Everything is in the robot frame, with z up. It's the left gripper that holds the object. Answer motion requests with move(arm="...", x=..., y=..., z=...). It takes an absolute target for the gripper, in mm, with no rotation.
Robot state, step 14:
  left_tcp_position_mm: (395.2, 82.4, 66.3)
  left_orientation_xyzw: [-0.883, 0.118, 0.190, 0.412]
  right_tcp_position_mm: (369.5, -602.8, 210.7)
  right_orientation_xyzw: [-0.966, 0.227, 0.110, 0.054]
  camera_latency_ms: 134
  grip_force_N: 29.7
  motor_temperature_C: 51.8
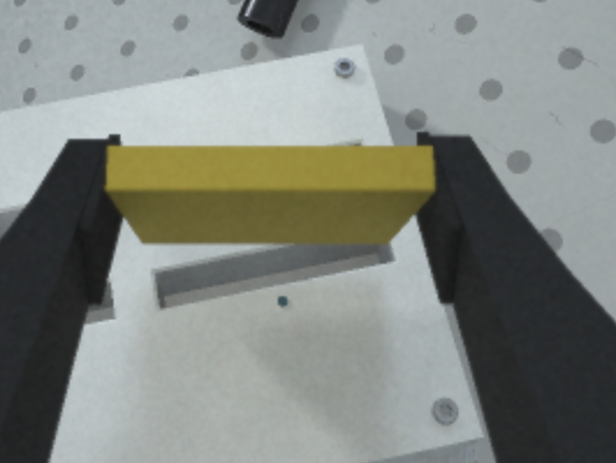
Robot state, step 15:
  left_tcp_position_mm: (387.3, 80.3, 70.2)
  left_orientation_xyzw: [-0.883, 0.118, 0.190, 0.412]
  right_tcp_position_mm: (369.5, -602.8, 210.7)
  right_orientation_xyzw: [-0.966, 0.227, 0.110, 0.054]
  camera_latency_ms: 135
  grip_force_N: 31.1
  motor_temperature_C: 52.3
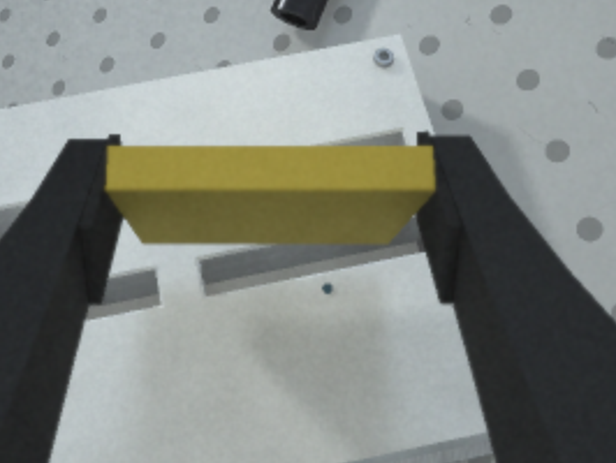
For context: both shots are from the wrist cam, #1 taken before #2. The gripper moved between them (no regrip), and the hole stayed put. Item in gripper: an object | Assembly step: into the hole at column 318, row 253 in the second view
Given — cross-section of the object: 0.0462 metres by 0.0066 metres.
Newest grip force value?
31.1 N

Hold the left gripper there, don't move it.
move(arm="left", x=387.3, y=80.3, z=70.2)

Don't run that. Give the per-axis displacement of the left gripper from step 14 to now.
(-7.9, -2.1, 3.9)
